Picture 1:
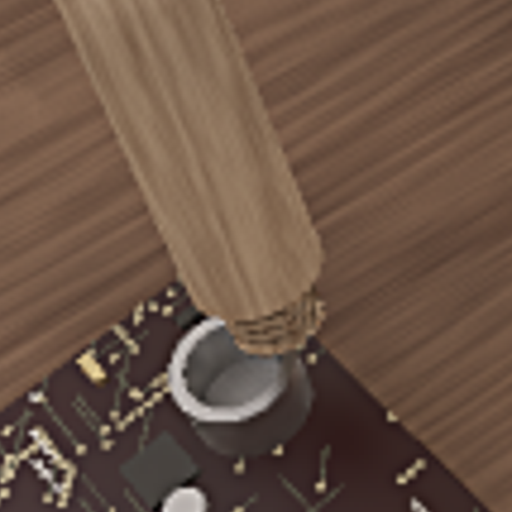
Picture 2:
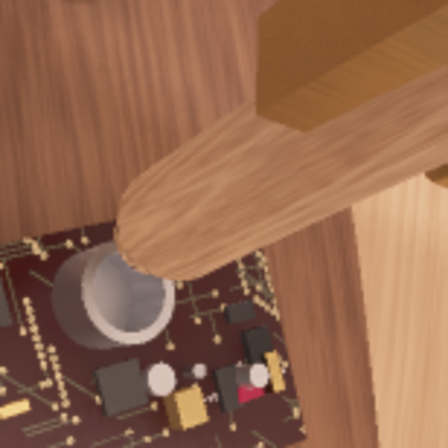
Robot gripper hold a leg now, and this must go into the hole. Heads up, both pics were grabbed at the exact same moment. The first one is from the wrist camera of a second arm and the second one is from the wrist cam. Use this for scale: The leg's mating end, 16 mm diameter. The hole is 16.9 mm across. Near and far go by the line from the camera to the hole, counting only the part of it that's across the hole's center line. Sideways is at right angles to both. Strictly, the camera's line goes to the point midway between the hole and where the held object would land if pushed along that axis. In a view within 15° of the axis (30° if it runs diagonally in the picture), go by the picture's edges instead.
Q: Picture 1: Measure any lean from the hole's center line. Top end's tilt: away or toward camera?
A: away
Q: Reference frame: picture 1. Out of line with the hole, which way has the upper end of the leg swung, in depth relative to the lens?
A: Away from the lens
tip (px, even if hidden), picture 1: (278, 321)
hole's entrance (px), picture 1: (232, 364)
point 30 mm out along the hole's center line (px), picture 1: (177, 266)
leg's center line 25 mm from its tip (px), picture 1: (230, 212)
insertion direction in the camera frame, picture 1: [0.10, 0.58, 0.81]
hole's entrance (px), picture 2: (129, 291)
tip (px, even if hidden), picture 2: (151, 237)
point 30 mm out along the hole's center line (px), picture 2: (218, 270)
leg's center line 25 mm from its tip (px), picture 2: (202, 207)
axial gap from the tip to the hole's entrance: 6.9 mm
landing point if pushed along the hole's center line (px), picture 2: (133, 243)
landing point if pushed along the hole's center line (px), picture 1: (288, 342)
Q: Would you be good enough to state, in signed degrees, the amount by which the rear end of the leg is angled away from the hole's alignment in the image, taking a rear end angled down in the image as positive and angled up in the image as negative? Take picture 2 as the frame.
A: -5°
